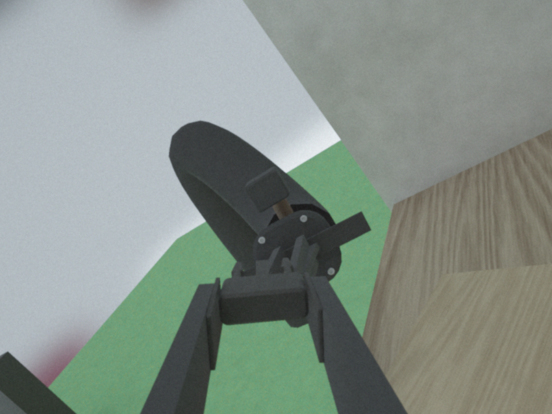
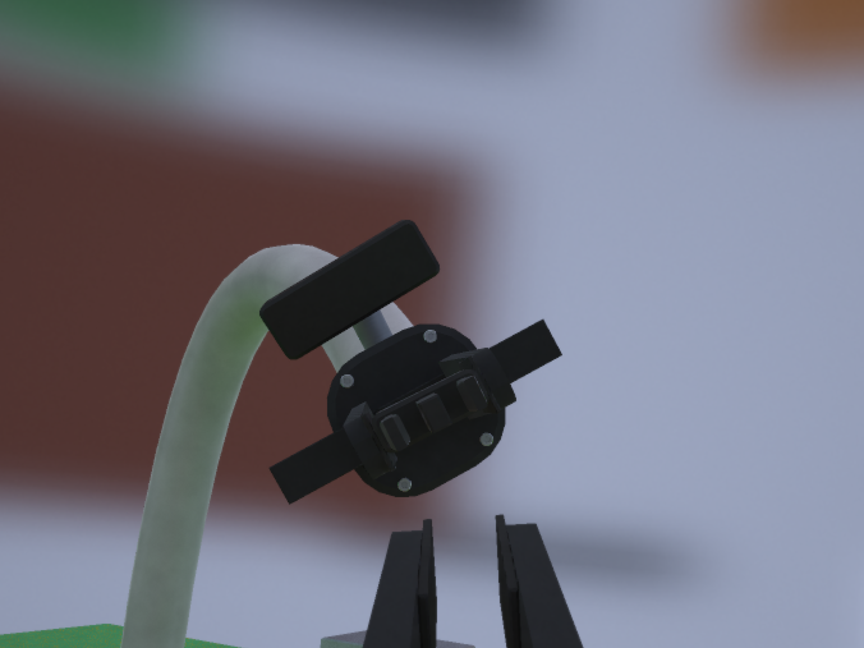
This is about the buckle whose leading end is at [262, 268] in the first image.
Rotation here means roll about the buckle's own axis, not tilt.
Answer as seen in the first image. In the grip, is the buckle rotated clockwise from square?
no

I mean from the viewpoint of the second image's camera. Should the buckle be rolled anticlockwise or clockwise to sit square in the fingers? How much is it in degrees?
anticlockwise, 2°
